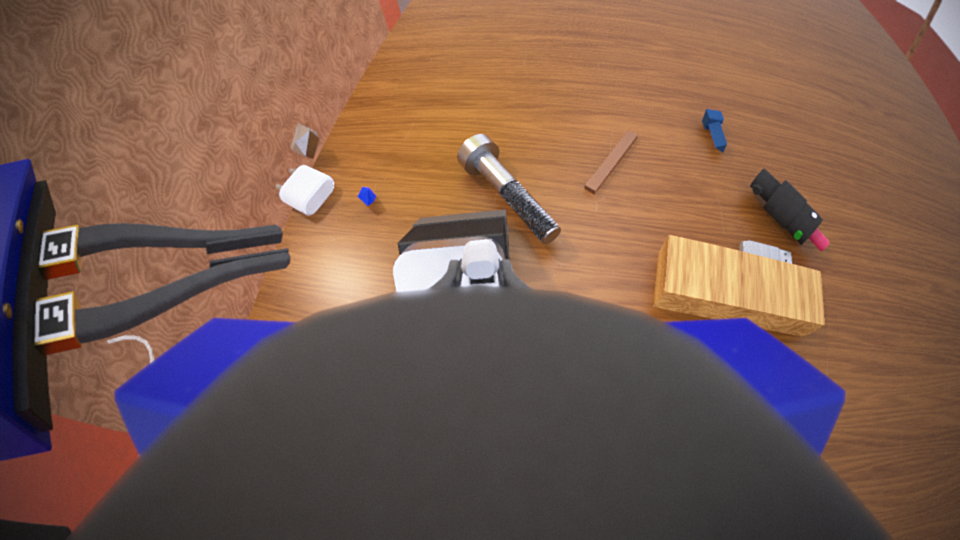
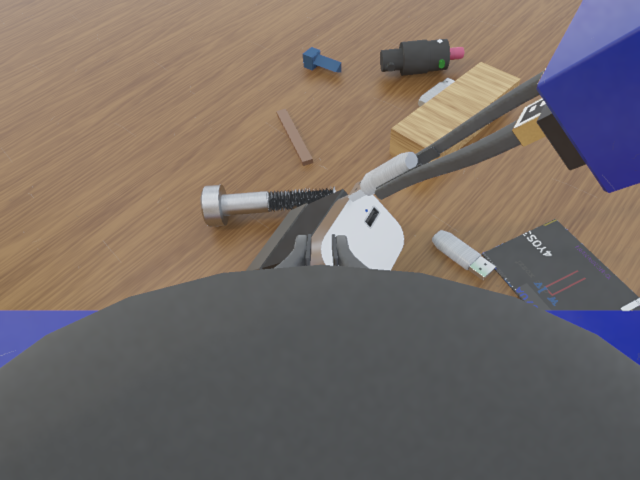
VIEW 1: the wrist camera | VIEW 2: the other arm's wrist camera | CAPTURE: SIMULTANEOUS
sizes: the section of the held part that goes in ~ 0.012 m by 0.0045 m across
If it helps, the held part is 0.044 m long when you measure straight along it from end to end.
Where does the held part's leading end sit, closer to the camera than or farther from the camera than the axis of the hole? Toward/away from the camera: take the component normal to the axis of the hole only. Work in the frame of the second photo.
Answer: Closer

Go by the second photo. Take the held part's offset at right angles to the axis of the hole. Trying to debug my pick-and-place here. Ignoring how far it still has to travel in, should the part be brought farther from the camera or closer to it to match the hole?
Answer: Farther

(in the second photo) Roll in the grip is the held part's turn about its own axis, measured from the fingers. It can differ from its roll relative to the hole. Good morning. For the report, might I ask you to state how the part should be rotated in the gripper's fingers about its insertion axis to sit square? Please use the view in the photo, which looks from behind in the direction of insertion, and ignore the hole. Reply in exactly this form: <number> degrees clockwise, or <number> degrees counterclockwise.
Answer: 6 degrees clockwise

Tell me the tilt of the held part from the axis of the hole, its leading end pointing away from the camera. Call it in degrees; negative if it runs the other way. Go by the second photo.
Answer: -2

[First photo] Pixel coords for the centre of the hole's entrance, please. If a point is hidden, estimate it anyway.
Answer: [481, 279]

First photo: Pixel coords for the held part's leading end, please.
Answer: [480, 244]

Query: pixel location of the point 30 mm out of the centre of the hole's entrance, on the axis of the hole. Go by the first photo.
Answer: [477, 303]

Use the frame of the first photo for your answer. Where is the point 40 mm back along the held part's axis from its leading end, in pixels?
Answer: [480, 266]

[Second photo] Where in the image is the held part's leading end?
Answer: [354, 192]

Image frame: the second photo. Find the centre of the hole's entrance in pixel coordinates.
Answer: [372, 217]

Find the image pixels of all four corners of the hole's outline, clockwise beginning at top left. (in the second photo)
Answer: [374, 206], [379, 212], [370, 227], [364, 221]

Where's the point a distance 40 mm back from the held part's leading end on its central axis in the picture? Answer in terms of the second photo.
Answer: [405, 164]

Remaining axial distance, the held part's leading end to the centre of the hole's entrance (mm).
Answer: 1 mm

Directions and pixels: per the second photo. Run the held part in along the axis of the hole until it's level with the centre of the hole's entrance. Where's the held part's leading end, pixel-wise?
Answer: [352, 193]

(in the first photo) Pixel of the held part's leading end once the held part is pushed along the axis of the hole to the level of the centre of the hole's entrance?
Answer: [480, 243]

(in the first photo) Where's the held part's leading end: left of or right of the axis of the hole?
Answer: Left

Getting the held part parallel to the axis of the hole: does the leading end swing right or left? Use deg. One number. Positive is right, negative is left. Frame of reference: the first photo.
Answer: 3

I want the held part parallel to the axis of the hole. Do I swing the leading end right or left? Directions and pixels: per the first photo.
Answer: Right

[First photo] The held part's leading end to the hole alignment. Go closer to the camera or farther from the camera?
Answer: Farther

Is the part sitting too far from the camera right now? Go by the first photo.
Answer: No
